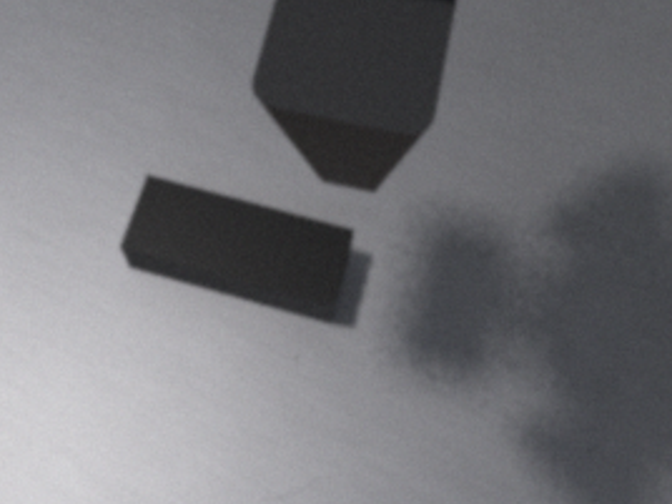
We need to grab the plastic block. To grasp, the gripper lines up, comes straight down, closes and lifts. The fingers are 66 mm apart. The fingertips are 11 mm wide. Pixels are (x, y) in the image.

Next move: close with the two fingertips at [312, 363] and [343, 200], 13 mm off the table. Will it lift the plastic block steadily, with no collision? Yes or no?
Yes
